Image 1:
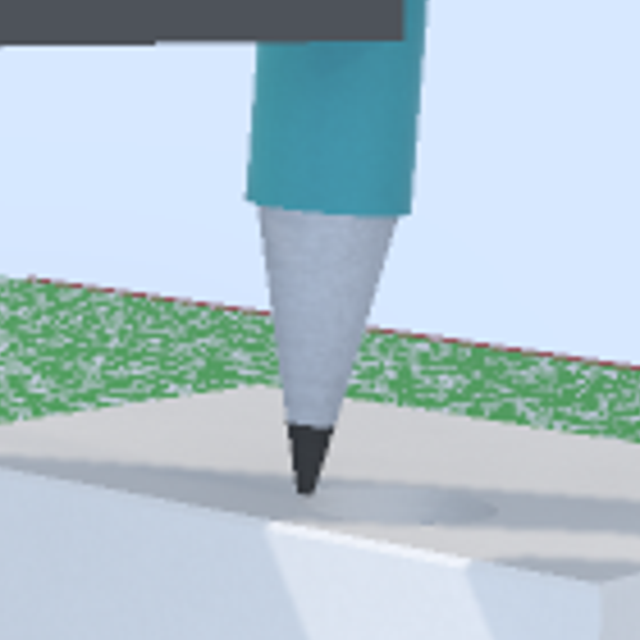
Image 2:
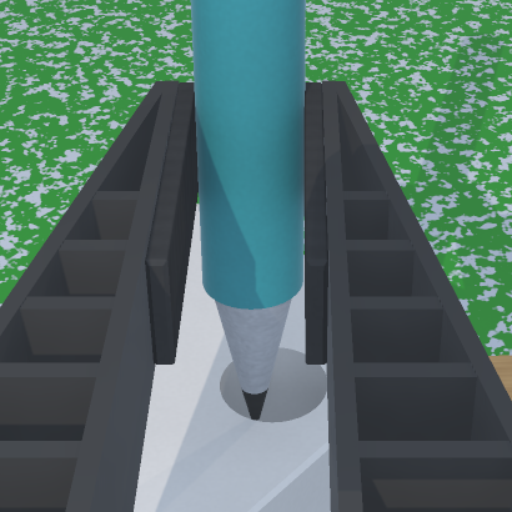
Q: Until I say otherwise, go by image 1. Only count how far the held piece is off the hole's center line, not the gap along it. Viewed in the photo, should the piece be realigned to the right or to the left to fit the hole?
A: Right
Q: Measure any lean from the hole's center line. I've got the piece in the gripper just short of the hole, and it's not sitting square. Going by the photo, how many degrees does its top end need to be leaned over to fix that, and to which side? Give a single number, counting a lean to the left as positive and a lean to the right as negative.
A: 3°
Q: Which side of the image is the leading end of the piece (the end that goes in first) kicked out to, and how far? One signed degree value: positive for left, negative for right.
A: 3°
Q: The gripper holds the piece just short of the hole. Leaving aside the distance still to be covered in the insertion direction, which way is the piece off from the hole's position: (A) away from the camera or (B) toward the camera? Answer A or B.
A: A
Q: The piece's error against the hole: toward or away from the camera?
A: Away
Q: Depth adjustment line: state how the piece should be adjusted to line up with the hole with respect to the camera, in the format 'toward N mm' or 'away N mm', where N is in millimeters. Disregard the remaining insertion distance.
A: toward 1.9 mm
